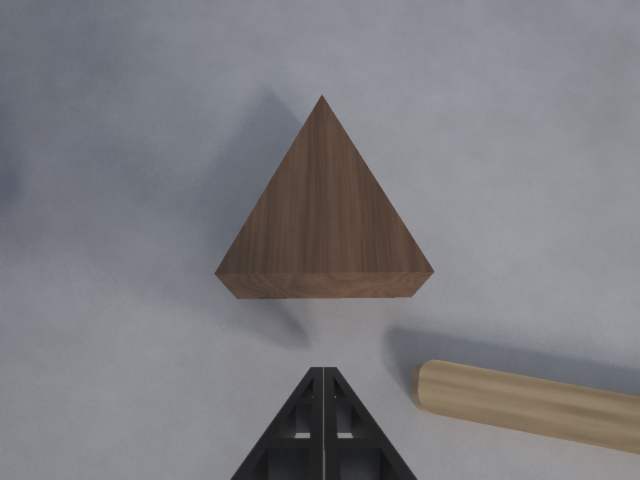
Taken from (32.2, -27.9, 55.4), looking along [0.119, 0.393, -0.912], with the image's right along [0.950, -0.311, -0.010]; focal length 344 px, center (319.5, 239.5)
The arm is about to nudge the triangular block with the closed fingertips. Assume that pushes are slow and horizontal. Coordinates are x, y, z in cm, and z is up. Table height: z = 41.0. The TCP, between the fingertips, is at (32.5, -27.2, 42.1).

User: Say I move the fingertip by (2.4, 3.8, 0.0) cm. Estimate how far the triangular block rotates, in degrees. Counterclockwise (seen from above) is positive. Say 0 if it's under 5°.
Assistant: 9
